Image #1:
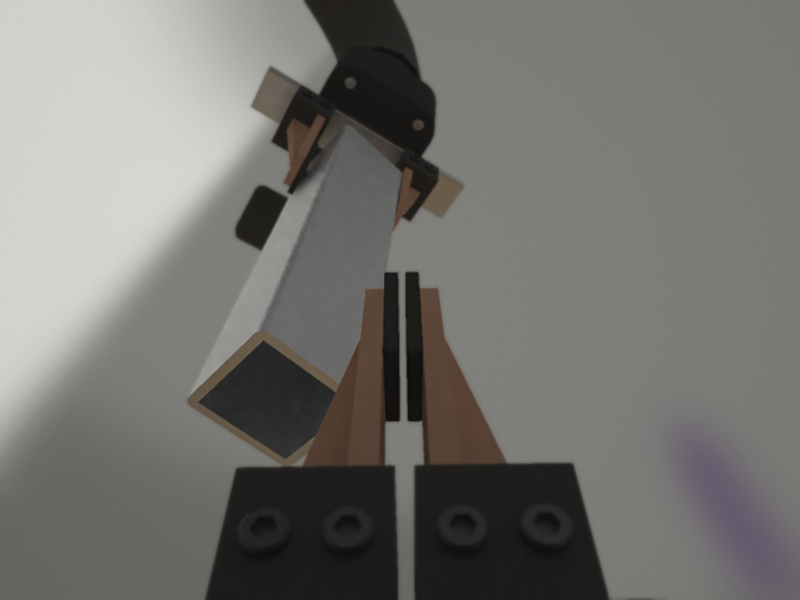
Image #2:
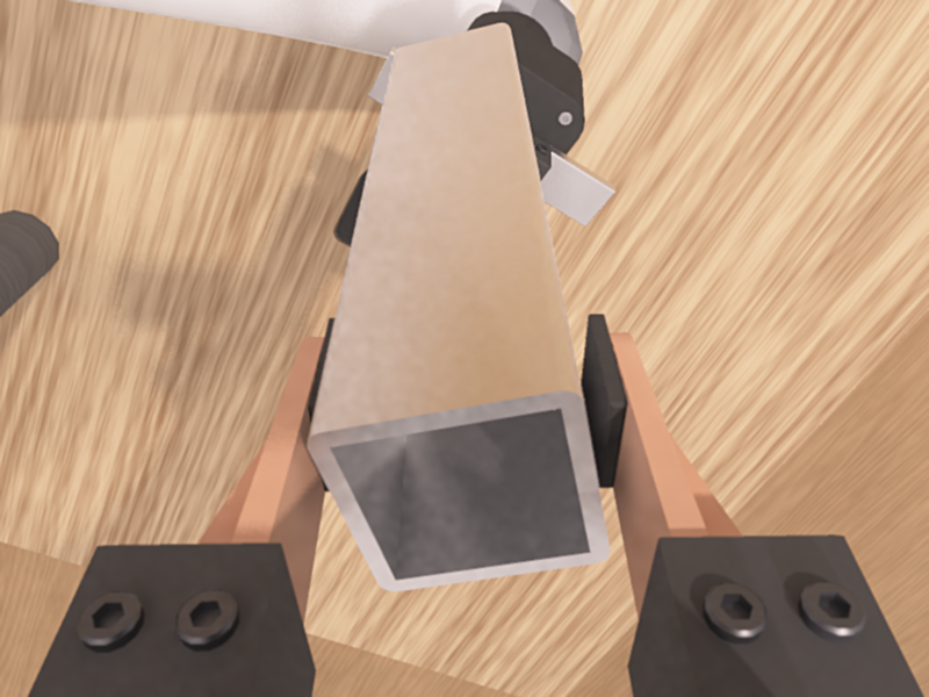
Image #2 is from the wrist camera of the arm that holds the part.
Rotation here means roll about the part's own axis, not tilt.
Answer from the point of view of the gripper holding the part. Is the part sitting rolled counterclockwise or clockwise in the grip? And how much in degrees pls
counterclockwise, 12.2°
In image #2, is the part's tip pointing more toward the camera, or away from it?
away
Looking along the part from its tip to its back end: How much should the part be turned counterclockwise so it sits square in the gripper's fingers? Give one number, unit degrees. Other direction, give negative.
12.2
